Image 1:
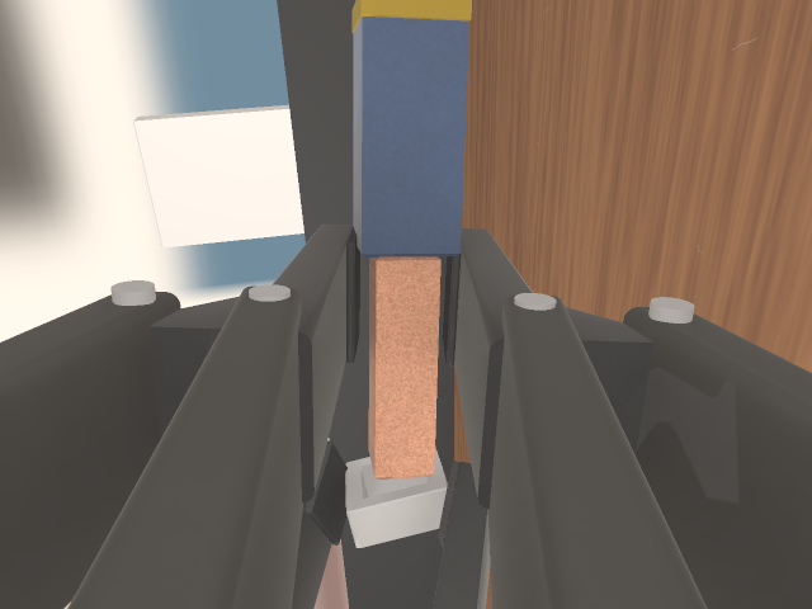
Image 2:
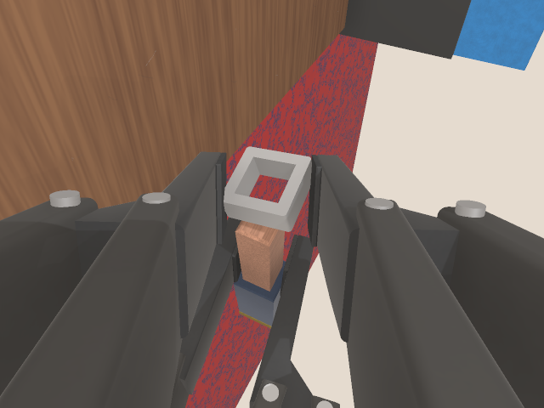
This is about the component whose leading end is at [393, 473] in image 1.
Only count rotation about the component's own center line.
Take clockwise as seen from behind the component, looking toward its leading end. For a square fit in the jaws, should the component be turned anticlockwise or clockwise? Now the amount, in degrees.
Anticlockwise, 22 deg
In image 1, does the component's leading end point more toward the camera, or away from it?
Toward
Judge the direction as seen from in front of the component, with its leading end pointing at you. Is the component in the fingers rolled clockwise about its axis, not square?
No
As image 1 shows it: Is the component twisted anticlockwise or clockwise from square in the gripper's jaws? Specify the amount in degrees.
Anticlockwise, 22 deg
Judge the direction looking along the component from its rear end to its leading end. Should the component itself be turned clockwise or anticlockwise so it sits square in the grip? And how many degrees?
Anticlockwise, 22 deg
